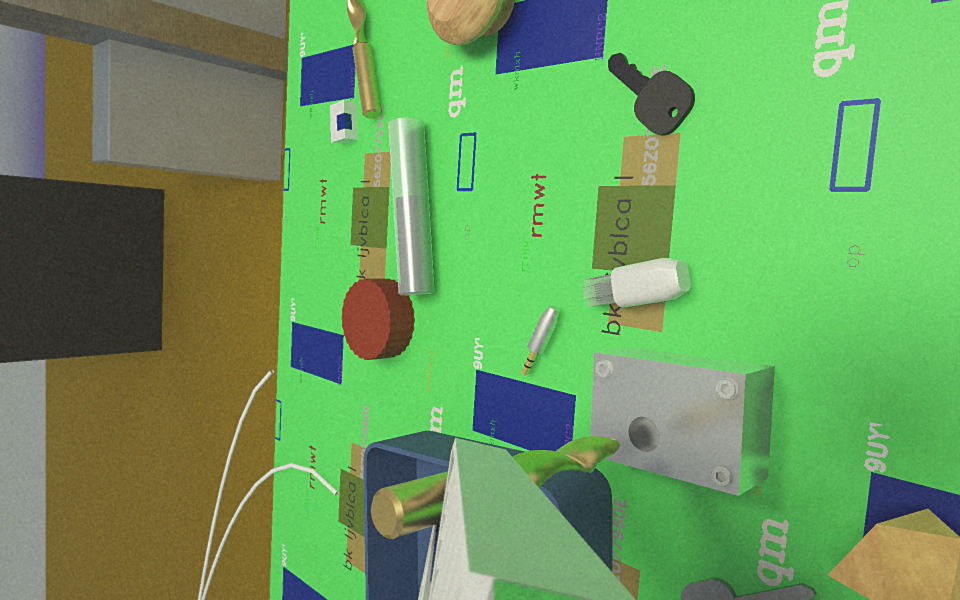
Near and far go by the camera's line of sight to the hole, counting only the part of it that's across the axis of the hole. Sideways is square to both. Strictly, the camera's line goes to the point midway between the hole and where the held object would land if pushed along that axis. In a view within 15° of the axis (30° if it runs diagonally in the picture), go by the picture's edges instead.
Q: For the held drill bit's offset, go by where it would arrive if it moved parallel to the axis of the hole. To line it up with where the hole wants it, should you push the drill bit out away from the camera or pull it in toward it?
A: Push out
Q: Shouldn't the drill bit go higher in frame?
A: Yes
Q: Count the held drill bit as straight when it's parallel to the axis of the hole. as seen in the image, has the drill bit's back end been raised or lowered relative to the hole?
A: it's been raised.
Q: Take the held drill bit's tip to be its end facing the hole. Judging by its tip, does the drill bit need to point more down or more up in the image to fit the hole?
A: up
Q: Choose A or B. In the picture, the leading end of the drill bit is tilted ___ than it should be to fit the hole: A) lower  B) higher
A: A
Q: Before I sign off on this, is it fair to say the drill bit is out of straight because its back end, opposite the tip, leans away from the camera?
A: No
